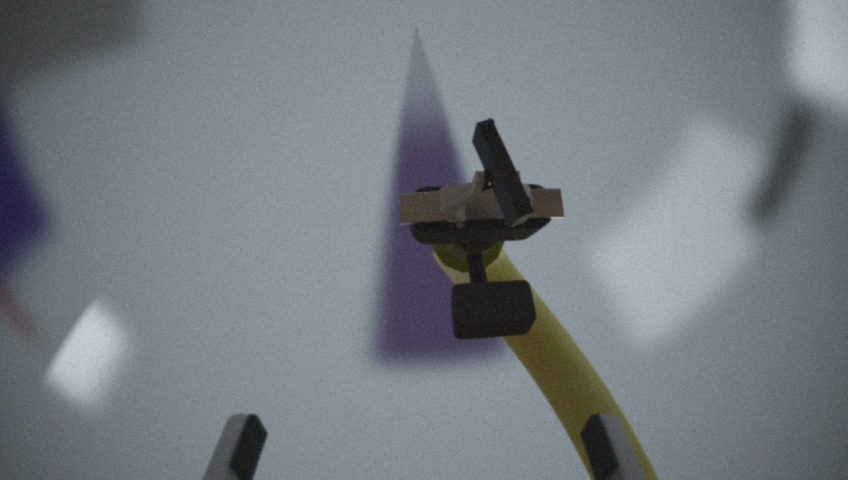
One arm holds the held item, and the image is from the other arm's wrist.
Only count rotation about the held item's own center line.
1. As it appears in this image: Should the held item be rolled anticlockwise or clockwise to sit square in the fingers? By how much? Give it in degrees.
Clockwise, 17°
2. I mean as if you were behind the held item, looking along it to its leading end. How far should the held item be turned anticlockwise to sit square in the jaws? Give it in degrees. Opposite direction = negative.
+17
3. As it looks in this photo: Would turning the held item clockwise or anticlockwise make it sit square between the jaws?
Clockwise
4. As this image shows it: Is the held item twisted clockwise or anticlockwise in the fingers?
Anticlockwise
